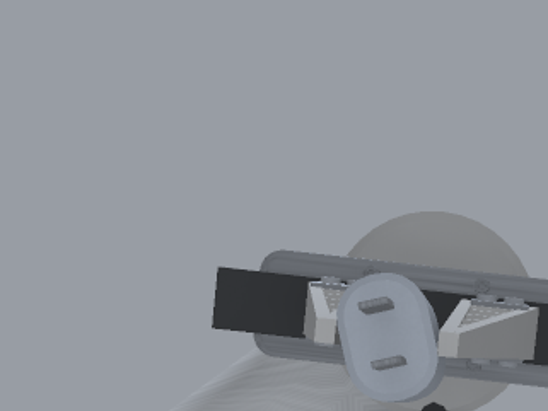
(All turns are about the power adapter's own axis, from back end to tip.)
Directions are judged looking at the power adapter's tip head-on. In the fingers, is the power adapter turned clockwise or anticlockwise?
anticlockwise
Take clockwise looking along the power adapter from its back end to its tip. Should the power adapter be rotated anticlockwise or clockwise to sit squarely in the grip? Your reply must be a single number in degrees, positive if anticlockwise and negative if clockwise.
19
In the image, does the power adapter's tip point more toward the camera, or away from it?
toward
